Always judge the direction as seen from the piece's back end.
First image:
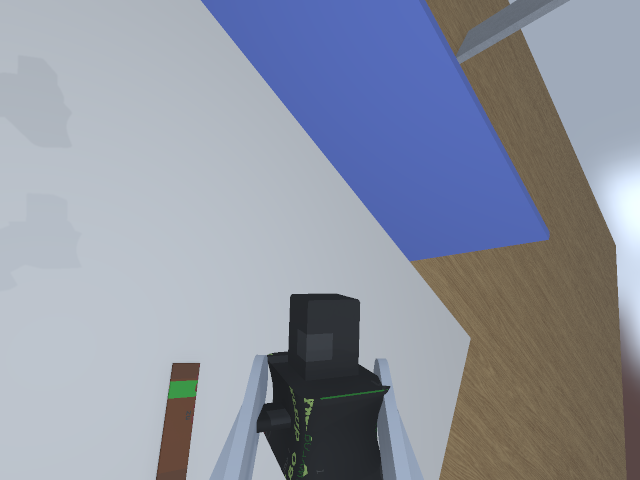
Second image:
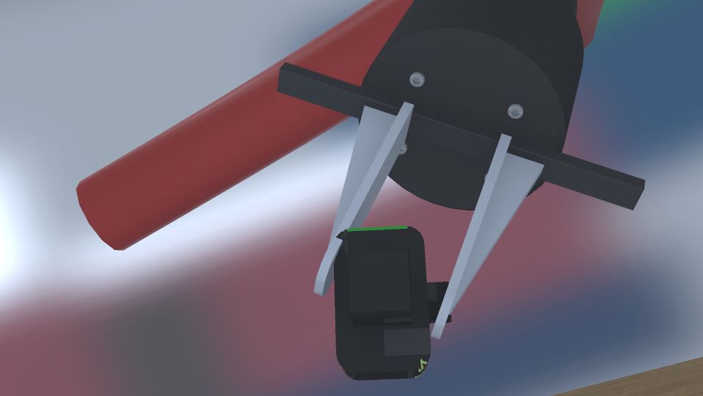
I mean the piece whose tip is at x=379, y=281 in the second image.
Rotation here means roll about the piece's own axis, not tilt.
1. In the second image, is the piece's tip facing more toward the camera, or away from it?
toward
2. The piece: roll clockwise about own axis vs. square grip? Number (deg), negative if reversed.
+23
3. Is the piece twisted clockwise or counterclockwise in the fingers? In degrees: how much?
23° clockwise
